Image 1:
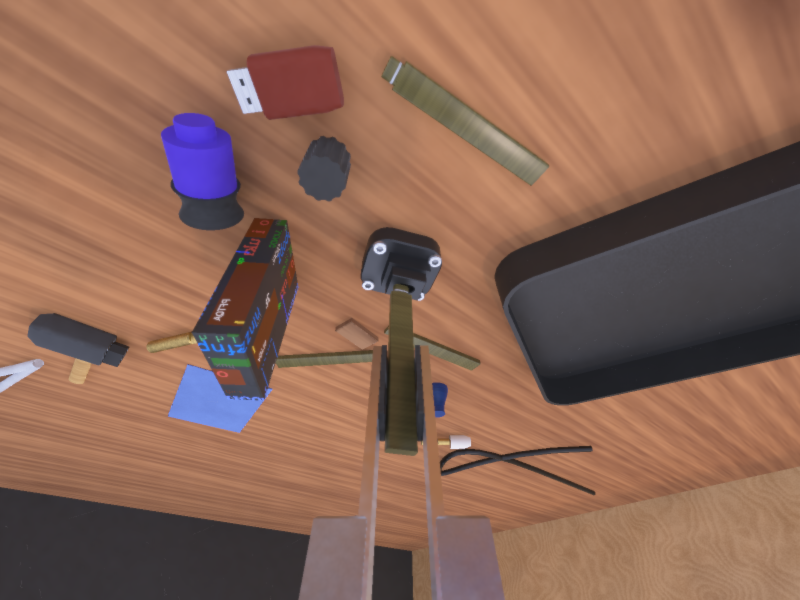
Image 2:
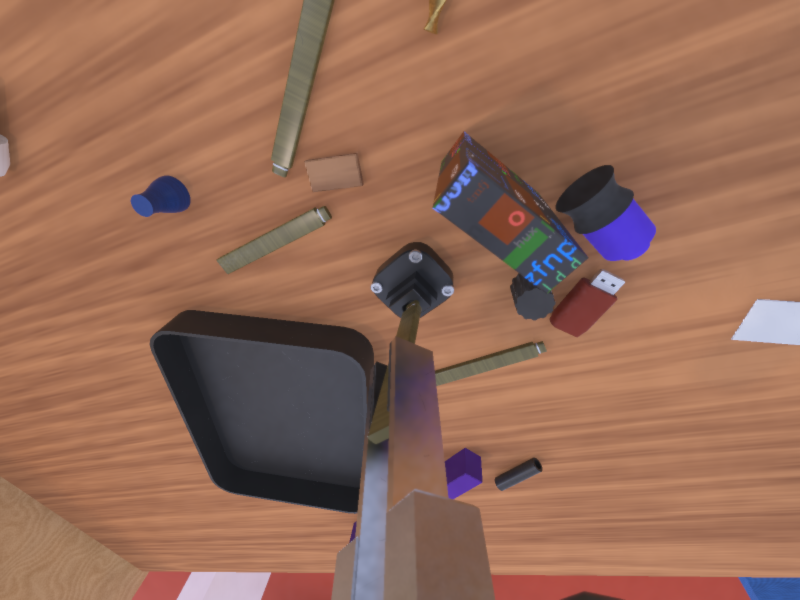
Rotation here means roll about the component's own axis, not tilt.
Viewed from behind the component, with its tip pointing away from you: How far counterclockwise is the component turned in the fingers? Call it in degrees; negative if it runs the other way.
-18
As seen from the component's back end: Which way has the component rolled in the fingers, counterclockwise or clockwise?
clockwise
